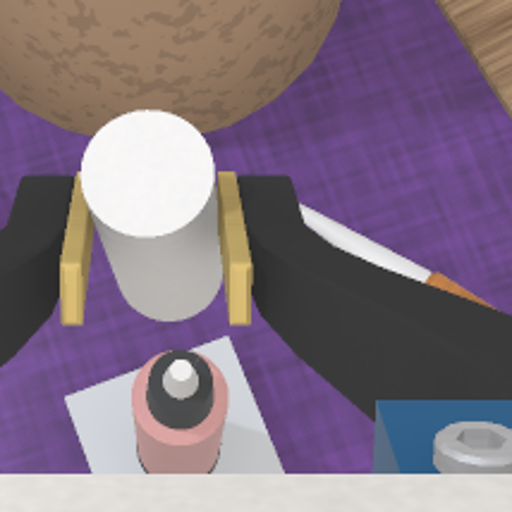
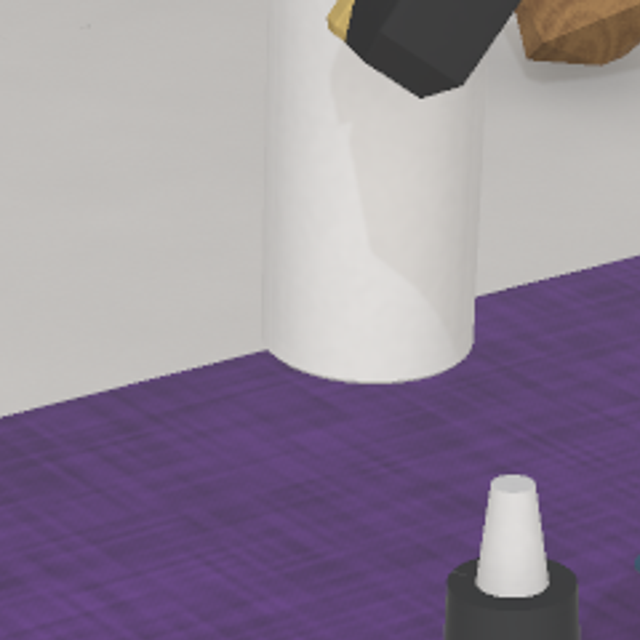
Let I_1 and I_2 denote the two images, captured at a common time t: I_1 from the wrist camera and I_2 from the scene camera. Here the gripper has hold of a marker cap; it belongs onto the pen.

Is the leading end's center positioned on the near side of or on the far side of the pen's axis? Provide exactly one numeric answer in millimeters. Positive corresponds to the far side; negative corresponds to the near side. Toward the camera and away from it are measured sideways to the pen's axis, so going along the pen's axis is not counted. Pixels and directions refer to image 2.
-4.2

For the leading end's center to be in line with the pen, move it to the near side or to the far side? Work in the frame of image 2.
far side

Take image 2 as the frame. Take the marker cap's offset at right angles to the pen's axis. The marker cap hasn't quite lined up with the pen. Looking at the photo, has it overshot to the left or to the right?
It has overshot to the left.

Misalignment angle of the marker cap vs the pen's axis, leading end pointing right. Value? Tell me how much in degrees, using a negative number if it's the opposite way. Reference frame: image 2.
-3

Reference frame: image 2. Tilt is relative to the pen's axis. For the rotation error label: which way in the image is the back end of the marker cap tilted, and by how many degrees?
Right, 3°

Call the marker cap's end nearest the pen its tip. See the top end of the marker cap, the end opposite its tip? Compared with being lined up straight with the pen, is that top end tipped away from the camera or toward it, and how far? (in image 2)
Toward the camera, 3 degrees.

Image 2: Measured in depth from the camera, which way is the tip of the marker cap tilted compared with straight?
Away from the camera
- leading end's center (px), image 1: (169, 270)
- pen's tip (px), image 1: (181, 369)
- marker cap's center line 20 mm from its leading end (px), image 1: (159, 224)
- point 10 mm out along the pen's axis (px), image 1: (181, 352)
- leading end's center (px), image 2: (366, 340)
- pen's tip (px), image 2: (513, 483)
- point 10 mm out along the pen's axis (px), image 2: (514, 337)
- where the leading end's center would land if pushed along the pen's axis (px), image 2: (368, 511)
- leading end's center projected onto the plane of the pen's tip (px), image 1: (169, 294)

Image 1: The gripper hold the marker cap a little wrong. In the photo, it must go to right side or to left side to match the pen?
Right side

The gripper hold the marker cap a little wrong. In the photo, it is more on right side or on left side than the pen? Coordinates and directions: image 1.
Left side
